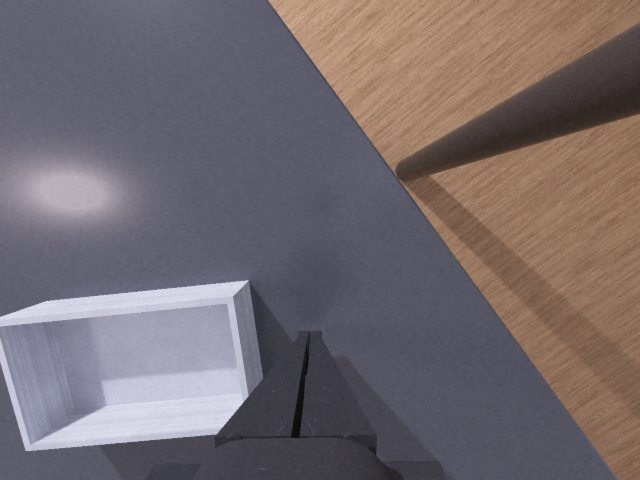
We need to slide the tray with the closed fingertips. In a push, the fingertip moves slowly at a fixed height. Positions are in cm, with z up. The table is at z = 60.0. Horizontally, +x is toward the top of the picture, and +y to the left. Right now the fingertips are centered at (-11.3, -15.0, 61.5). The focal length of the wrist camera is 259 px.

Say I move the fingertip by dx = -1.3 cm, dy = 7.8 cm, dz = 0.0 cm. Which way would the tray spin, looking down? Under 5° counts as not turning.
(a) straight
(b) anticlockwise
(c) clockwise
a
